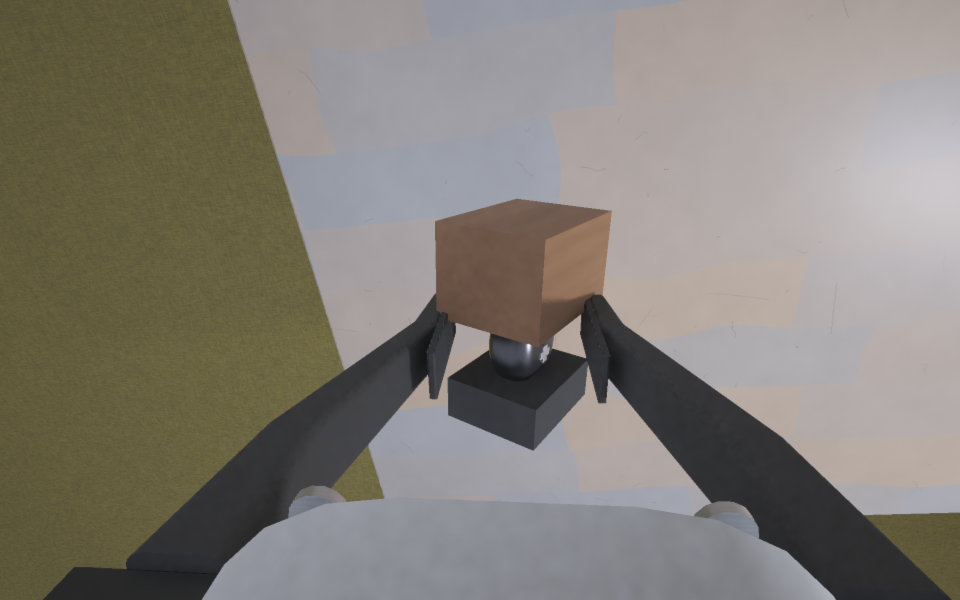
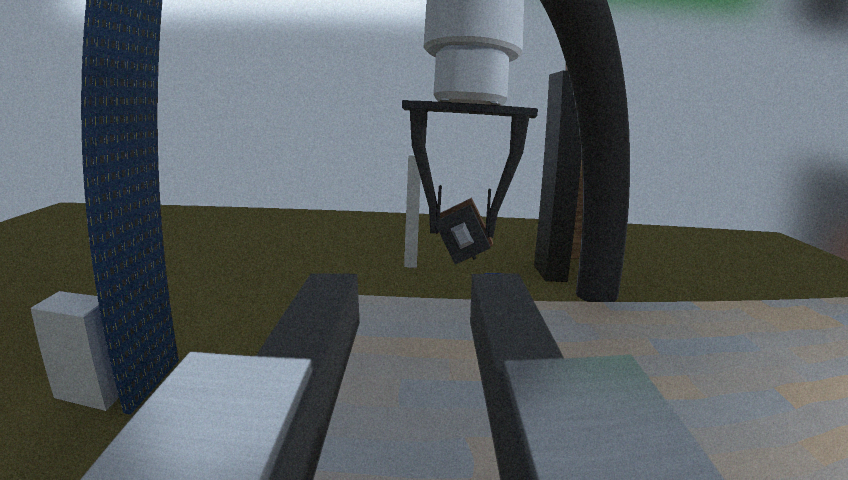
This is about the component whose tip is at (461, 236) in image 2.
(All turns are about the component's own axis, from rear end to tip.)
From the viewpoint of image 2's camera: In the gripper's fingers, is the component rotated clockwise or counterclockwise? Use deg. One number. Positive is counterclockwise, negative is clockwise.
29.8
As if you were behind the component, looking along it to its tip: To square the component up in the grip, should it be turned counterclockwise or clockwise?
Counterclockwise
